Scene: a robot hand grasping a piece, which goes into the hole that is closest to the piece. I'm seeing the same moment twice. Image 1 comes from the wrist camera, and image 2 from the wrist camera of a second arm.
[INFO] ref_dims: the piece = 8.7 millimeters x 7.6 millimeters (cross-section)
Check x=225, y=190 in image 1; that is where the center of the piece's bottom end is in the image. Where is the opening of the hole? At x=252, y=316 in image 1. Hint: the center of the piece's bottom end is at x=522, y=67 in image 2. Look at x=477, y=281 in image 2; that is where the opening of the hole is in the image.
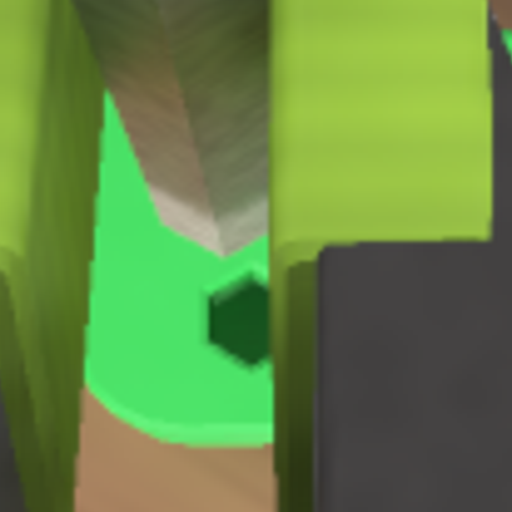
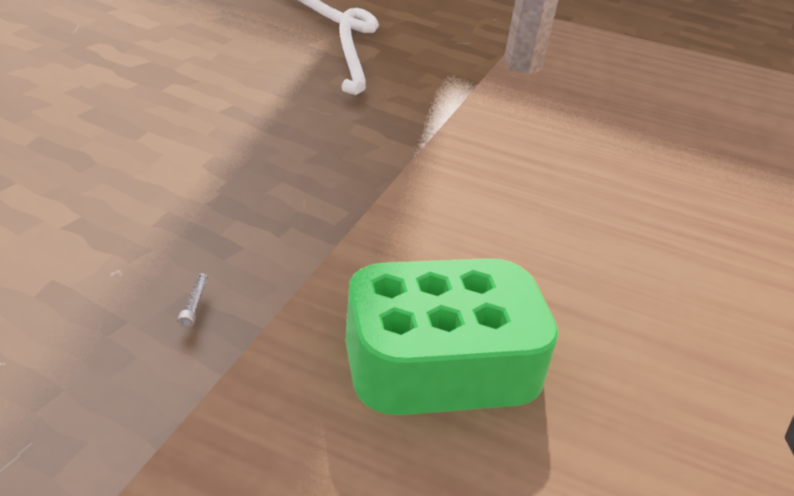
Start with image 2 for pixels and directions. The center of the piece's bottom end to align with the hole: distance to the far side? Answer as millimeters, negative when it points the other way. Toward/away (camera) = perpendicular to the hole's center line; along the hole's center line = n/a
0.6
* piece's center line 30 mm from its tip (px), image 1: x=197, y=62
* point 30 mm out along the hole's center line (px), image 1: x=241, y=272
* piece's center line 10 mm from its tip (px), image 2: x=531, y=24
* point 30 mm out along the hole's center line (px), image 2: x=496, y=188
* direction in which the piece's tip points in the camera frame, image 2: [-0.10, 0.78, 0.61]
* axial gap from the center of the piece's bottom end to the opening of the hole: 62.4 mm
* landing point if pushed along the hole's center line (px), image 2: x=478, y=283
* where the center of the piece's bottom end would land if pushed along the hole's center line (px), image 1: x=252, y=309

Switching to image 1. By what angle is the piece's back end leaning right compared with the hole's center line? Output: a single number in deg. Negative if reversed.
0
